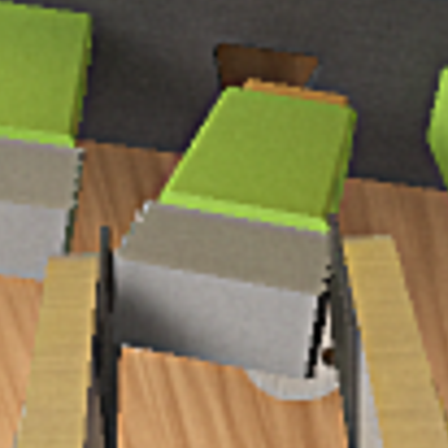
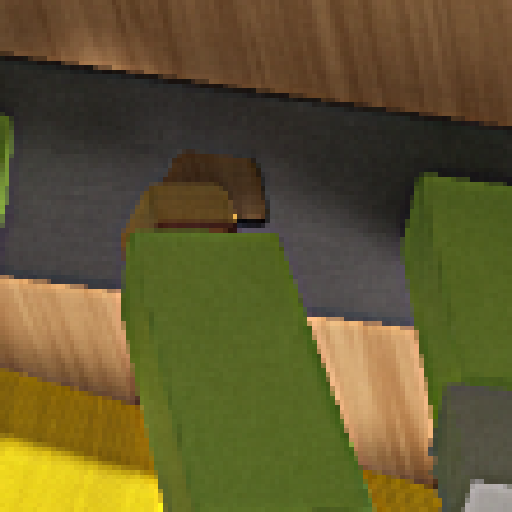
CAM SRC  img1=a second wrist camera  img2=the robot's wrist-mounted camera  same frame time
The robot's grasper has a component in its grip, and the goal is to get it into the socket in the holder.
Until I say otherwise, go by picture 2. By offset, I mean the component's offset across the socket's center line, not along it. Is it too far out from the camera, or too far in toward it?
Too far in toward the camera, 1.6 mm.
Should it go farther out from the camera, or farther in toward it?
Farther out from the camera, 1.6 mm.
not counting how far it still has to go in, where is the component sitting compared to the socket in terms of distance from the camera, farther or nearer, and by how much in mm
nearer, 1.6 mm
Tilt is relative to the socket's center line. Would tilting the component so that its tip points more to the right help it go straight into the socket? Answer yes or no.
yes
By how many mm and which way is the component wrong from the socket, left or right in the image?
3.7 mm left
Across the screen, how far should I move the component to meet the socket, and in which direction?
3.7 mm to the right
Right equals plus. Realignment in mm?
3.7 mm
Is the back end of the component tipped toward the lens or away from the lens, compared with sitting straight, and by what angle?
Away from the lens, 6°
